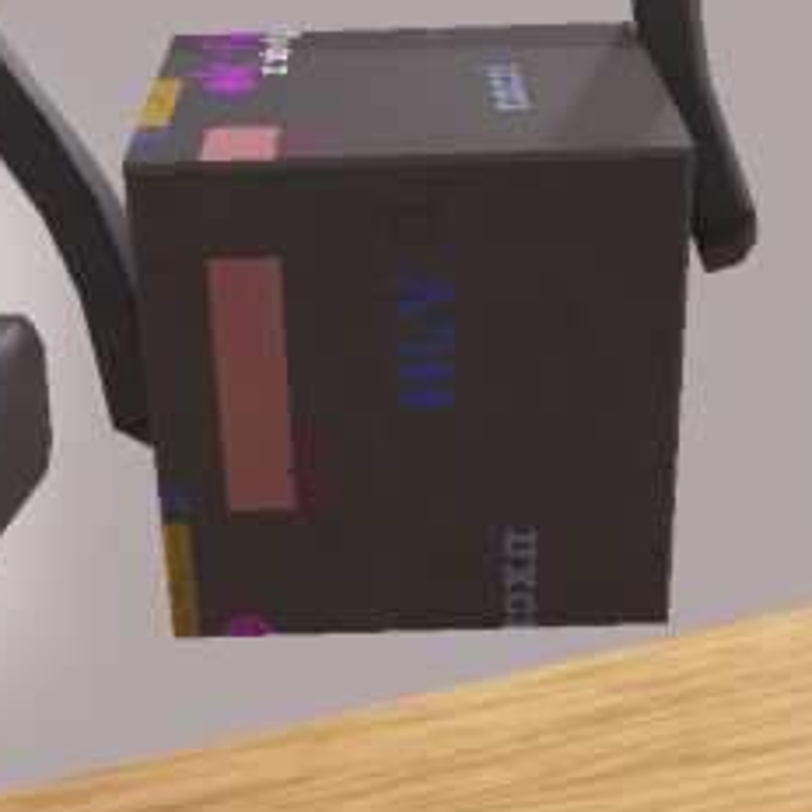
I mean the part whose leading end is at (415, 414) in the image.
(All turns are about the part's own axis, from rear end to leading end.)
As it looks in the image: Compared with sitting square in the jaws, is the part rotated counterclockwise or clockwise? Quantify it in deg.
18.4° clockwise
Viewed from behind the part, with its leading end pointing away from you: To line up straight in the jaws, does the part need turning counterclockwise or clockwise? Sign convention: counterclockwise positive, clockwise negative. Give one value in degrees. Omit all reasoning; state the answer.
-18.4
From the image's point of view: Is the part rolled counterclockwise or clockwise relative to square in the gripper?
Clockwise
